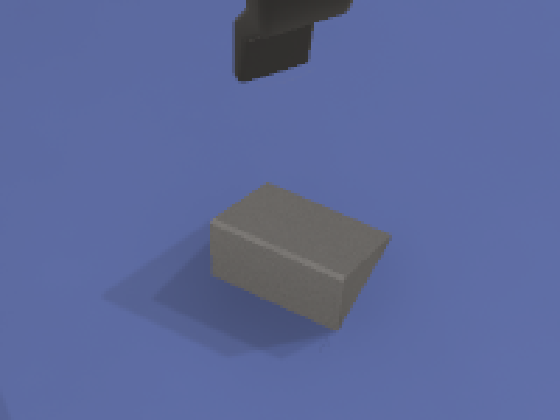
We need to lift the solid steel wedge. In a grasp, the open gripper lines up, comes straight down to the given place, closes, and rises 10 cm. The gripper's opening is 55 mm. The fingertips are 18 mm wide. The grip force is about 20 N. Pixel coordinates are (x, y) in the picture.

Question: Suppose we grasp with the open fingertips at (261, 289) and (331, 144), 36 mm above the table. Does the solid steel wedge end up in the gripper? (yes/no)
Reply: no
